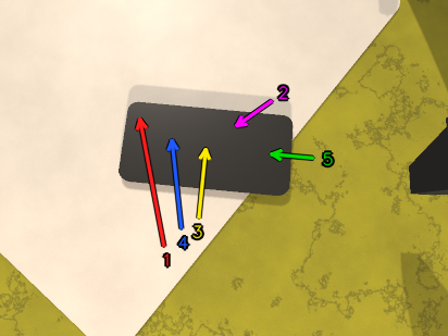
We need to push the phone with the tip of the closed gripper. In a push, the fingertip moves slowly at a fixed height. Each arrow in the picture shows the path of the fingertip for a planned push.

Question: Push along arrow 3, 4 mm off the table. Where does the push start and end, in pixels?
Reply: From [198, 217] to [205, 149]

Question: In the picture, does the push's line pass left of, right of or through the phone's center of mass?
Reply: Through it

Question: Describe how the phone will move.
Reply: It slides along with almost no turn.
